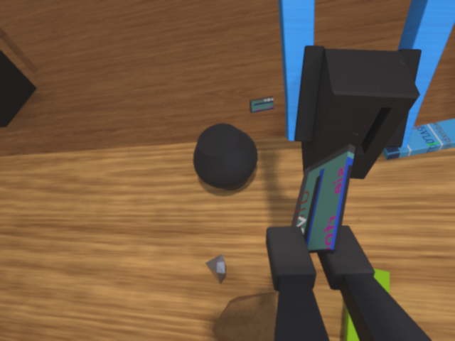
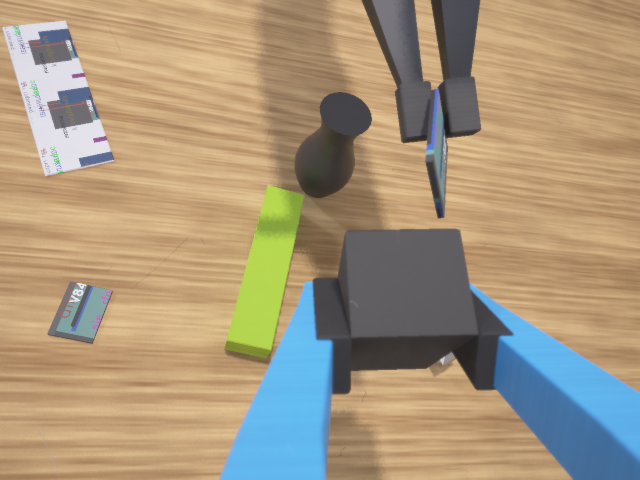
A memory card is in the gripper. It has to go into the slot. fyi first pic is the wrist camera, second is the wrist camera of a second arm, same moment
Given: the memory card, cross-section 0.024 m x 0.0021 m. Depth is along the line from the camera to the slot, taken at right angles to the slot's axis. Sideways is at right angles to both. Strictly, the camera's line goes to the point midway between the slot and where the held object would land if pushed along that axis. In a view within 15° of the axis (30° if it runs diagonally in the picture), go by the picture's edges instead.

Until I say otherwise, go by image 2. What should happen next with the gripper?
Swing the memory card's rear end 10 degrees left and 14 degrees towards the camera, pivoting on its leading end. Roll it 22 degrees counterclockwise, as seen from its rear end. Shift the memory card 20.1 mm left. Then guide it straight in.
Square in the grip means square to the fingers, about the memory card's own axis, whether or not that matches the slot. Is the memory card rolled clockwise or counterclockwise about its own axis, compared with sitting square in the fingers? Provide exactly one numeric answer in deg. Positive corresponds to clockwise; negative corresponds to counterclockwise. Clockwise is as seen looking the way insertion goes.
+19
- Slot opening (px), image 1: (372,133)
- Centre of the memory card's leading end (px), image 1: (327,158)
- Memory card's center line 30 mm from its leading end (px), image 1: (308,245)
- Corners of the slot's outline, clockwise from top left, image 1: (381,107), (392,107), (364,154), (355,154)
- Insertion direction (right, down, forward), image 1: [0.10, -0.81, 0.58]
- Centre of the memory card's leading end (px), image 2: (435,192)
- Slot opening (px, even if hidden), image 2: (370,256)
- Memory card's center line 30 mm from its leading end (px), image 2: (439,123)
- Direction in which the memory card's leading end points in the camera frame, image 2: [-0.20, 0.80, -0.57]
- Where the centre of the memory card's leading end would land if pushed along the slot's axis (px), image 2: (444,248)
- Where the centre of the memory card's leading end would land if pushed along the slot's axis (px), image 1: (322,121)
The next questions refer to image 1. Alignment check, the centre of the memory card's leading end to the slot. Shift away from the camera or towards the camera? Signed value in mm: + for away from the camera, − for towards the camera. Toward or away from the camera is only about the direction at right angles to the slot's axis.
+12.3
